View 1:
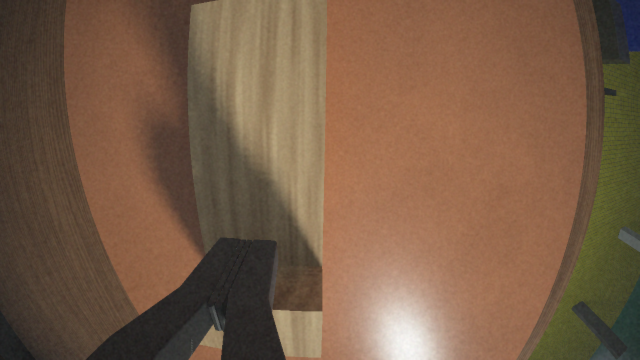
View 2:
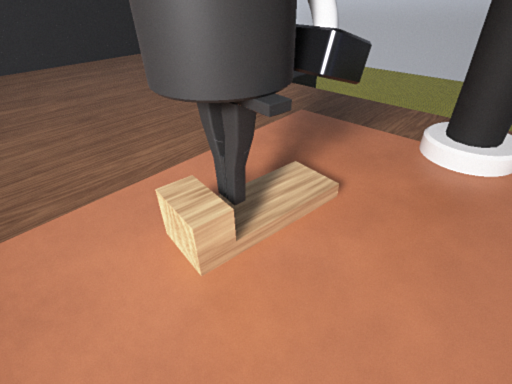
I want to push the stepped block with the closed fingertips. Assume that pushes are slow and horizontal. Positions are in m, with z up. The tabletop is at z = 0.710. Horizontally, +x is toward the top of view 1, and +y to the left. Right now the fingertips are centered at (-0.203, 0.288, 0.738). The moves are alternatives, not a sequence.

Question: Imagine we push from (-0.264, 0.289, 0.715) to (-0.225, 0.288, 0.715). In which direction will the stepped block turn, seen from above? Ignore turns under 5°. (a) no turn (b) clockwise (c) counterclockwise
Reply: a

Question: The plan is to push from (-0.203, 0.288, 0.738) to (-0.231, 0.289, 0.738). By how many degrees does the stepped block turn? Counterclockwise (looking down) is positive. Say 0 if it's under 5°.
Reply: 0

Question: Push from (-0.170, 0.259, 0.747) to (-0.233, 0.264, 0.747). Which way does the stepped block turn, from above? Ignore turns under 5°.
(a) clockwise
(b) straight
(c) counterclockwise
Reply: a

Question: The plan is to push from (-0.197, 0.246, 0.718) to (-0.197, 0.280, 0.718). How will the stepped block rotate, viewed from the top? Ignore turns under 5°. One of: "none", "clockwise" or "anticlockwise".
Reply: none

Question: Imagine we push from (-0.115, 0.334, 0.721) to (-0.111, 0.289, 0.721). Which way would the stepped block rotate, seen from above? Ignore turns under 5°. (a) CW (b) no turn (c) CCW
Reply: a

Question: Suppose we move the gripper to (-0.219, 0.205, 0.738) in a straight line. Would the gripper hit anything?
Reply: No
